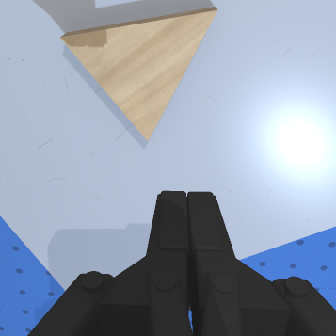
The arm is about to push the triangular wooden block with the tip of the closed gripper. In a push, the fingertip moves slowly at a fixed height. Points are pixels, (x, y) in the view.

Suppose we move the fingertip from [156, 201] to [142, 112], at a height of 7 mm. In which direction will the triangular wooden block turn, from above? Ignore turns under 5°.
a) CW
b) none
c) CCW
b
